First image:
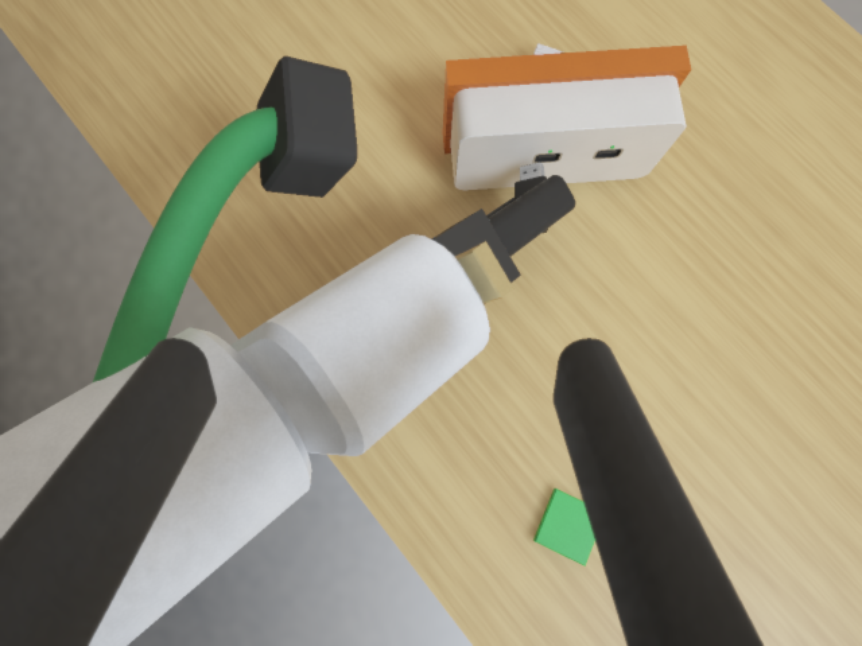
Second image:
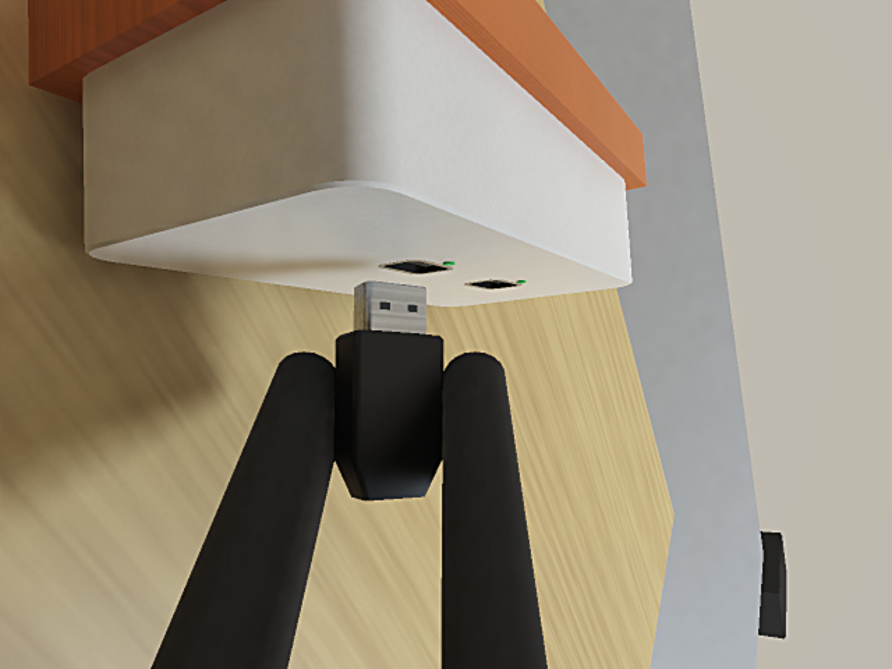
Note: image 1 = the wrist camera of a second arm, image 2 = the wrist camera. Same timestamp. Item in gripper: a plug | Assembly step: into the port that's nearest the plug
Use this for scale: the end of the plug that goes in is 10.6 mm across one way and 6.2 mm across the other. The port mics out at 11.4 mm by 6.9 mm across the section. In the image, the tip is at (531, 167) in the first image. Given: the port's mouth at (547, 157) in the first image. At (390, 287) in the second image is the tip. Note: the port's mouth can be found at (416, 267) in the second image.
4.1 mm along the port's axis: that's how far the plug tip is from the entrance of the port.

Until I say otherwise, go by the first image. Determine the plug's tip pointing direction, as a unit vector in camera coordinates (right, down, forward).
[0.00, -0.98, 0.21]
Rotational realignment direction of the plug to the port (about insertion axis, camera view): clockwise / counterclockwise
clockwise
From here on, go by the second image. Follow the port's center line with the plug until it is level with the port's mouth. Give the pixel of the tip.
(389, 261)
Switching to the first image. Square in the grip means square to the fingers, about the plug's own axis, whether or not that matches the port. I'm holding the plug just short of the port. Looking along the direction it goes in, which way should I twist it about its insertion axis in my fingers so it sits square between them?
Counterclockwise
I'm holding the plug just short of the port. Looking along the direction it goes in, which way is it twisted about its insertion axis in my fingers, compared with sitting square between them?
Clockwise
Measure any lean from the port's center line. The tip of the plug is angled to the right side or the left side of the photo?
It is angled to the right side.
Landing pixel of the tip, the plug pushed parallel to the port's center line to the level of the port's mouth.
(530, 159)
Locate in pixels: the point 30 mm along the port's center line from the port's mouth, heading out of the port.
(555, 217)
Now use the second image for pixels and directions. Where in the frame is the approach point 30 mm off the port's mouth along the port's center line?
(425, 447)
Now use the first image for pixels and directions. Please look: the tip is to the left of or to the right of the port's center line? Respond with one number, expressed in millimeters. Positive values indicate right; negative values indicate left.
-7.5
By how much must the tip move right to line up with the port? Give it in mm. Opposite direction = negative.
7.5
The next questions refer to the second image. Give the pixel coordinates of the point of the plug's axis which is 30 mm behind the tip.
(388, 481)
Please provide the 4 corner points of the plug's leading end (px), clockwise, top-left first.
(351, 287), (367, 279), (429, 287), (411, 293)
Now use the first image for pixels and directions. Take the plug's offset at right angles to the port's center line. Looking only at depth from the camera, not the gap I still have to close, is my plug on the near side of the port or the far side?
It's on the near side.
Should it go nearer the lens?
No
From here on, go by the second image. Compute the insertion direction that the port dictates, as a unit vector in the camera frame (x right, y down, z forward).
[-0.05, -1.00, 0.07]
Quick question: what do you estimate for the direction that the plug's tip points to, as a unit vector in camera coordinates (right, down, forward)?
[0.00, -0.99, 0.13]
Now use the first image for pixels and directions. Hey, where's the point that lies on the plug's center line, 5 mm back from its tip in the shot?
(532, 176)
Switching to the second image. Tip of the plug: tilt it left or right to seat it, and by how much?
Left by 3°
